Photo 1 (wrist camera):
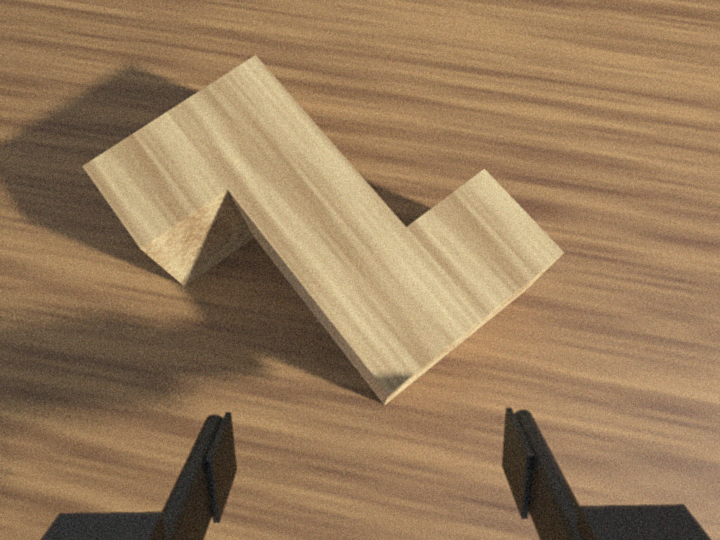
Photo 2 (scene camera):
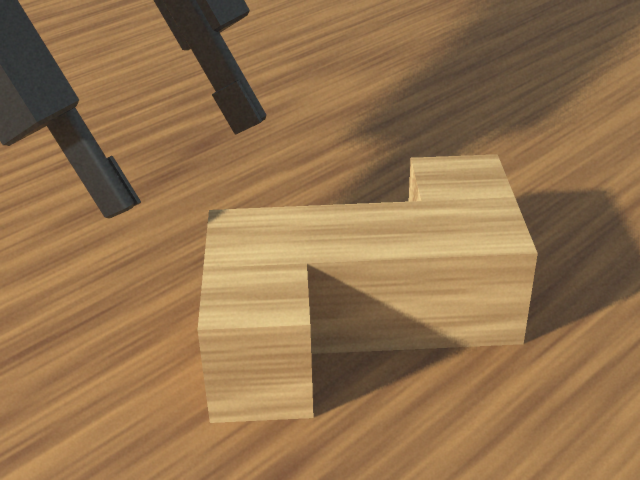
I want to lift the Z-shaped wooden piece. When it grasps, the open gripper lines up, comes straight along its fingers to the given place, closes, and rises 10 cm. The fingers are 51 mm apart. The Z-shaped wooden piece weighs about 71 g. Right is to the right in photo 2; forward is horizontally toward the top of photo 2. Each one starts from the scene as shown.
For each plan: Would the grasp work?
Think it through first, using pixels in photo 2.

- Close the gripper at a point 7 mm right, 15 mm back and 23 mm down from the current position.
Open fingertips: [159, 308] and [273, 218]
Their height above the table: 19 mm
Way in: clear.
The fingers overlap it by 14 mm from their tips.
They meet a corner or a slope.
That's too steep for friction to hold.
Answer: No

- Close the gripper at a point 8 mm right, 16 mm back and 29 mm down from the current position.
Open fingertips: [164, 328] and [276, 236]
Their height above the table: 13 mm
Way in: clear.
The fingers overlap it by 19 mm from their tips.
They meet a corner or a slope.
That's too steep for friction to hold.
Answer: No
